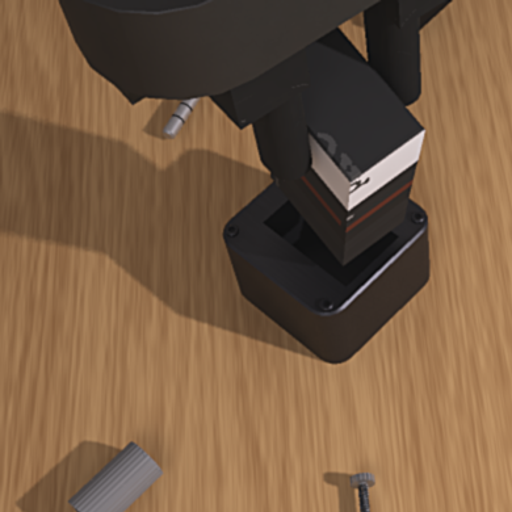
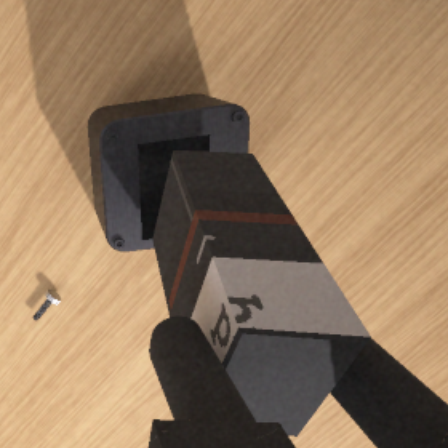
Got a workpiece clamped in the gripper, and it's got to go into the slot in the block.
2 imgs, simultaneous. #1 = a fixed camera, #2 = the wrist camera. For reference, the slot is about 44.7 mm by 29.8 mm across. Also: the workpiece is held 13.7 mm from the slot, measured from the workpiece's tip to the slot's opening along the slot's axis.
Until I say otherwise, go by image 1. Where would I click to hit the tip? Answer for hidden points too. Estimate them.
(337, 200)
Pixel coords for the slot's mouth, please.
(330, 229)
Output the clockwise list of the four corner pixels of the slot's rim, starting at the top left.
(262, 222), (315, 175), (399, 236), (346, 287)
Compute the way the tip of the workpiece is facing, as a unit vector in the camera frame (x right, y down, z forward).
[-0.09, 0.25, 0.96]
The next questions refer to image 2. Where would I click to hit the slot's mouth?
(174, 190)
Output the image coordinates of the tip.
(198, 198)
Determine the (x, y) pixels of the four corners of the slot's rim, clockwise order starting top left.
(137, 144), (210, 134), (208, 232), (142, 240)
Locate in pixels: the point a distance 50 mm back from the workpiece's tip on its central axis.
(232, 286)
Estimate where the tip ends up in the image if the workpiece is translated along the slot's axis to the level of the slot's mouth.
(187, 188)
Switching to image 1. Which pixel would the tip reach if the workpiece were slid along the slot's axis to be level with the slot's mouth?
(340, 220)
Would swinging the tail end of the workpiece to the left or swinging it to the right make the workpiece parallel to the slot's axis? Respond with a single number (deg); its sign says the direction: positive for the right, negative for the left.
-4
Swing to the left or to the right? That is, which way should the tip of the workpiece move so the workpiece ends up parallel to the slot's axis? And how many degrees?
Right, 4 degrees
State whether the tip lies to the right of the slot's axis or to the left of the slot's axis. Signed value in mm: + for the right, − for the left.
4
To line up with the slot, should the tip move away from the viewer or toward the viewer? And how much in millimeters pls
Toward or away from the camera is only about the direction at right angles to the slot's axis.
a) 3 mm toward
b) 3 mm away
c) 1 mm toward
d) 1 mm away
a
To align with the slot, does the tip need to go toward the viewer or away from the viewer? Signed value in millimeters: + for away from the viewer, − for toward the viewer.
-3
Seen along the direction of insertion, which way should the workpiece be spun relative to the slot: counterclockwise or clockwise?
It should be spun counterclockwise.
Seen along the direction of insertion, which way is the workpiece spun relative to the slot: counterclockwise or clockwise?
It's spun clockwise.
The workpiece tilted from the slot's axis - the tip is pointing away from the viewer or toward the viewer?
Away
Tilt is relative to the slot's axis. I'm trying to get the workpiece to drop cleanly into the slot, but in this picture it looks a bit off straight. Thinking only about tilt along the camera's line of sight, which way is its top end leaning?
Toward the camera
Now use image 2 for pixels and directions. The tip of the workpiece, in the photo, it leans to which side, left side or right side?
right
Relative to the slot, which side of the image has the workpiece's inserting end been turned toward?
Right
